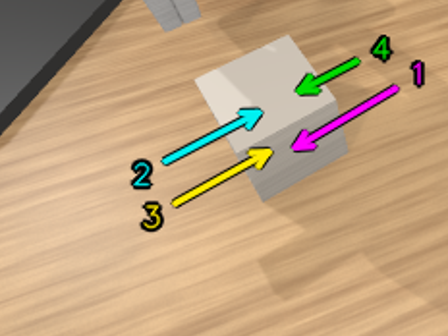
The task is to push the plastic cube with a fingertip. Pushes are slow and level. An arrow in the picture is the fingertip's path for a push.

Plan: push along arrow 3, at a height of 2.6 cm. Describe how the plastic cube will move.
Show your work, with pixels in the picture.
The push goes from [175, 203] to [268, 152].
In the picture, it goes mostly right.
The center of mass is at [275, 117]. Projected to the push's height, it's at [272, 109].
The push's line passes below the center of mass.
Pushing right, below the center of mass, turns it counterclockwise.
Answer: It slides, and turns counterclockwise by about 20° (seen from above).
